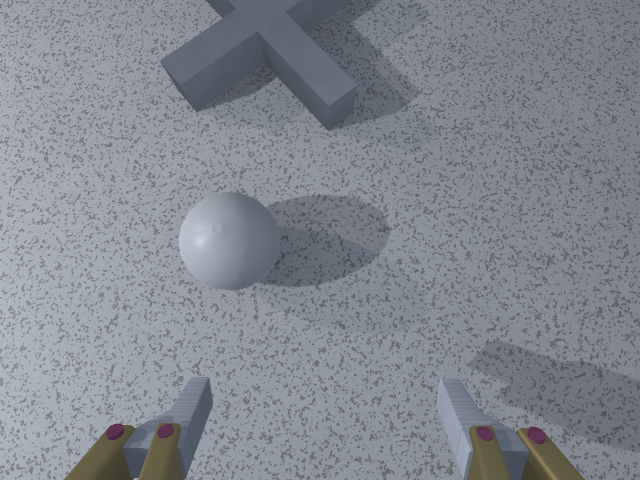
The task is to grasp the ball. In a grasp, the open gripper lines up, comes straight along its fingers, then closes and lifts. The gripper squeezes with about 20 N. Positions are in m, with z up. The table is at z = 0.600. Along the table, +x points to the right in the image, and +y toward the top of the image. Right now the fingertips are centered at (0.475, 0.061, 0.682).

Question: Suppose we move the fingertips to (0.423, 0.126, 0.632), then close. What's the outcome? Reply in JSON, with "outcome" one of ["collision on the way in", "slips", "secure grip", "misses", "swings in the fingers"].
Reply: {"outcome": "secure grip"}

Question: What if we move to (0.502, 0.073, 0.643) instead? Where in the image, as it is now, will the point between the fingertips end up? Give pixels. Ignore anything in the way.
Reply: (381, 351)

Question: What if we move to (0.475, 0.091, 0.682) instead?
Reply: (324, 309)
